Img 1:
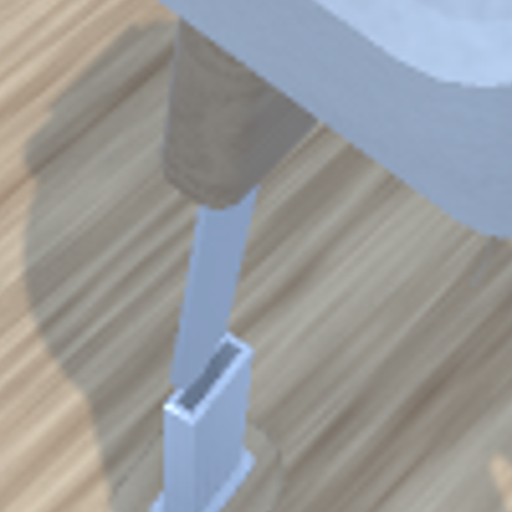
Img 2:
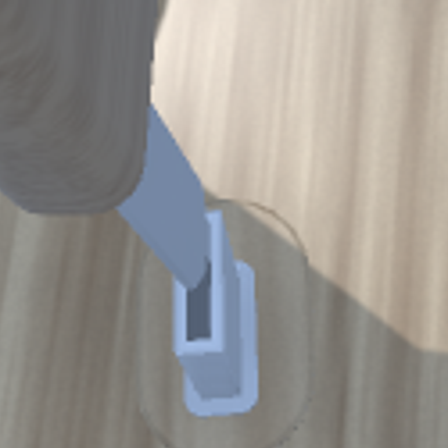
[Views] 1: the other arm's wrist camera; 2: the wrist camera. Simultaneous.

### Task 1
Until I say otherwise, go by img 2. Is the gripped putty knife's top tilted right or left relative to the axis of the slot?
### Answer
Left
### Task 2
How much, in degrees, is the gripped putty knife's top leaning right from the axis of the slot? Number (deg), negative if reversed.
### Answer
-4
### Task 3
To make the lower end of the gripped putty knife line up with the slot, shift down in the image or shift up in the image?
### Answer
Down
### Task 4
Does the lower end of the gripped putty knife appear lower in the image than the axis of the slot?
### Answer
No
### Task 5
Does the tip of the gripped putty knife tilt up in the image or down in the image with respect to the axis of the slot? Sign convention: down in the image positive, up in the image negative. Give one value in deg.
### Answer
0
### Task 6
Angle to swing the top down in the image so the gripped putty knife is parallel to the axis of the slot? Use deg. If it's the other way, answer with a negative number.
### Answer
0
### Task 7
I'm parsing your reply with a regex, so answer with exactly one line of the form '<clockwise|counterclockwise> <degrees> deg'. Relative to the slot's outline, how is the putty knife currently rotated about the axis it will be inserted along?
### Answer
clockwise 5 deg
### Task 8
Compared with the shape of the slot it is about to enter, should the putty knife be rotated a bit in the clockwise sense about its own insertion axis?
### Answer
No
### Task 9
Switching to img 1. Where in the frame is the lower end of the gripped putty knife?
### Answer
(193, 380)
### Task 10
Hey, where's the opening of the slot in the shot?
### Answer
(209, 375)
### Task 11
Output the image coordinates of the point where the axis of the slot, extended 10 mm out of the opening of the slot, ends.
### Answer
(211, 343)
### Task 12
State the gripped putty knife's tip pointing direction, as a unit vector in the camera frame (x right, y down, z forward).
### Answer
[-0.06, 0.48, 0.88]
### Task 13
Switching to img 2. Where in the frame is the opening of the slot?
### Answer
(198, 280)
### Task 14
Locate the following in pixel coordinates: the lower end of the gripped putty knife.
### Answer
(204, 250)
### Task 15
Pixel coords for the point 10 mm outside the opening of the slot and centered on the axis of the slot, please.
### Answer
(191, 263)
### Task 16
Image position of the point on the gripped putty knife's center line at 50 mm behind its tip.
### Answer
(122, 137)
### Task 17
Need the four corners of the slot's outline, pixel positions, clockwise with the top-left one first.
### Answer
(184, 223), (209, 221), (212, 339), (186, 341)
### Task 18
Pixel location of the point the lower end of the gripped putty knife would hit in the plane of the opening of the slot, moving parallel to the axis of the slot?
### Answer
(206, 253)
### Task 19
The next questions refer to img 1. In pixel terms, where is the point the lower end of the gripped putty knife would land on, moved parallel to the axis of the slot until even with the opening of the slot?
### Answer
(192, 386)
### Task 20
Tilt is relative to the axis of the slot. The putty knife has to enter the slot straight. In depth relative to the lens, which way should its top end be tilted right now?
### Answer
Away from the lens
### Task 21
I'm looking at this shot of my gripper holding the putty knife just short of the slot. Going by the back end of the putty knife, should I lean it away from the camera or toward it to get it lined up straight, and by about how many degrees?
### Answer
Away from the camera, 2°
